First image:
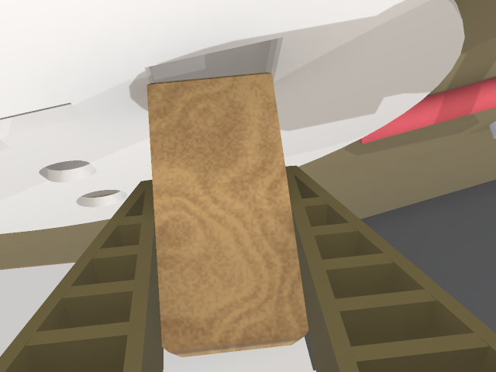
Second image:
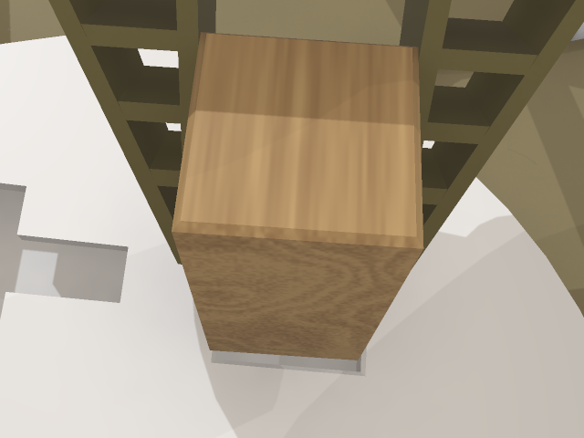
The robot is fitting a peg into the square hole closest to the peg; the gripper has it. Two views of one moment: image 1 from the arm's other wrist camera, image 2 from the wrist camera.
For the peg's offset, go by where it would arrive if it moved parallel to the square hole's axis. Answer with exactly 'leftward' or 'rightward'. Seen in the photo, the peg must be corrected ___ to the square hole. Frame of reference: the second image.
rightward

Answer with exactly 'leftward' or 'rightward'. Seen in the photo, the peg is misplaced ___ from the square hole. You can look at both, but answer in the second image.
leftward

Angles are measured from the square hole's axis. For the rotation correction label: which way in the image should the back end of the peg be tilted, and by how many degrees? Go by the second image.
Right, 7.3°

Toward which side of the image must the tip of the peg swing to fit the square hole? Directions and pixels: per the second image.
Left

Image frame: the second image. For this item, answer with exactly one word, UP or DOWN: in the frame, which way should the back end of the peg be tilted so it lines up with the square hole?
DOWN
